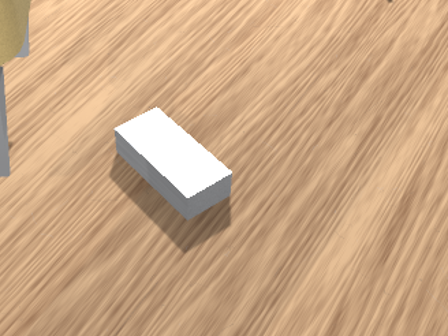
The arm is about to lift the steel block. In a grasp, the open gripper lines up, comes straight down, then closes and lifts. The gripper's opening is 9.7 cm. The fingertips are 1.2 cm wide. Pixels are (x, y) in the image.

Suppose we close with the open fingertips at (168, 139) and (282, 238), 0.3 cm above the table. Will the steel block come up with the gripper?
No.
